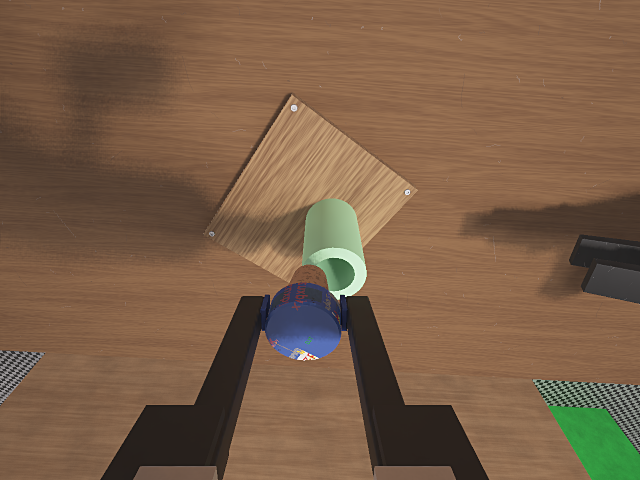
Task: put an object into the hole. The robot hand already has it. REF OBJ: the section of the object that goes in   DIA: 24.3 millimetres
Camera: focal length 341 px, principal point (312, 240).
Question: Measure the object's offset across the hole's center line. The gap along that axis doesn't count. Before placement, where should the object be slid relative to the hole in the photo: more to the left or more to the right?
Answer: It should be slid more to the right.

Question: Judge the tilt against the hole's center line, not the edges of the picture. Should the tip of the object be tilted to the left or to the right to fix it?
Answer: The tip should be tilted to the left.

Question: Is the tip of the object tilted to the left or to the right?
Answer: The tip is tilted to the right.

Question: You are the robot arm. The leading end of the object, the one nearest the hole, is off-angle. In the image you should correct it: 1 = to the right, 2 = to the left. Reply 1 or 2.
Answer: 2

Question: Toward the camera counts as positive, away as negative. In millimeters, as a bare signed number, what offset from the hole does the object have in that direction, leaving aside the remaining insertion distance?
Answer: 8

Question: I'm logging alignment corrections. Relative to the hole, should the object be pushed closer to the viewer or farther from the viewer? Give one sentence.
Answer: It should be pushed farther from the viewer.

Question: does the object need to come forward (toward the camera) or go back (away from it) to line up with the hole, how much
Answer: back, 8 mm

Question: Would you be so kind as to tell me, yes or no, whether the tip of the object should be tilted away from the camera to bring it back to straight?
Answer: No

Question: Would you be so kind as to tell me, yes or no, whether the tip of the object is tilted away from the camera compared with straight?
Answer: Yes
